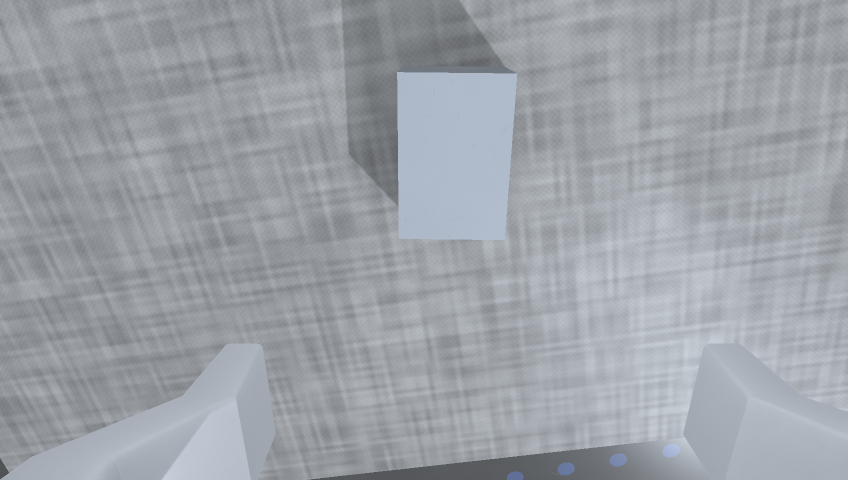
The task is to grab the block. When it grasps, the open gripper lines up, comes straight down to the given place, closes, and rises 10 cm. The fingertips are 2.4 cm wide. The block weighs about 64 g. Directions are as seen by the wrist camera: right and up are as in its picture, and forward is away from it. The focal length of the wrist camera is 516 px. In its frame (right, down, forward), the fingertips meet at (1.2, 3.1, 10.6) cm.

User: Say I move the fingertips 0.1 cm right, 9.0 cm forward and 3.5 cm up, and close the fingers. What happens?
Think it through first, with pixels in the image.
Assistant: Open fingertips: (342, 230) and (572, 229)
Their height above the table: 2.6 cm
Way in: clear.
The fingers overlap it by 0.4 cm from their tips.
Width at the pads: 3.9 cm
Once gripped, the pads press on it head-on.
Weight: about 64 g
Center of mass: (452, 151), 2.4 cm horizontally from the middle of where it's gripped
The pads can hold that.
Answer: It's held firmly, and lifts cleanly.
